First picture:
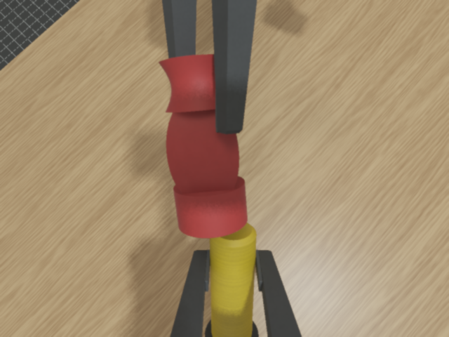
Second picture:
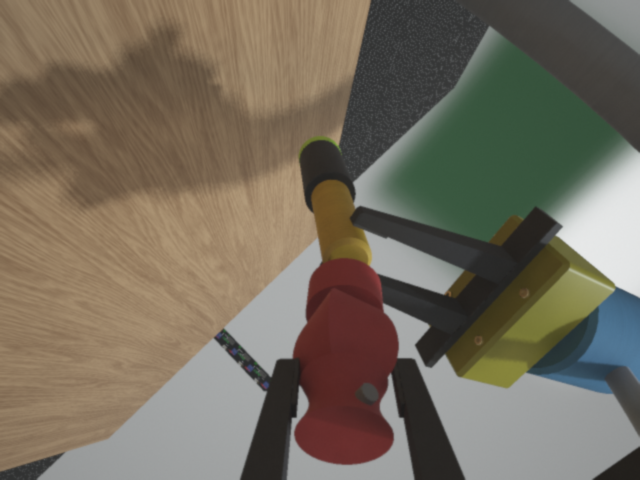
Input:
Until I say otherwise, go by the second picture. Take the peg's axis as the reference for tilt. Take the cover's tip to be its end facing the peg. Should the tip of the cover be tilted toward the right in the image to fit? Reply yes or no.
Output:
no
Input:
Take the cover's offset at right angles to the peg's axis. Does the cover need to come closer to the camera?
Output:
Yes.
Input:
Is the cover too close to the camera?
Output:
No.
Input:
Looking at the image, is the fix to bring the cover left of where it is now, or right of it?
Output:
The fix is to bring it right.
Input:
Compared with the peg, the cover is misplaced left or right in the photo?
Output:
Left
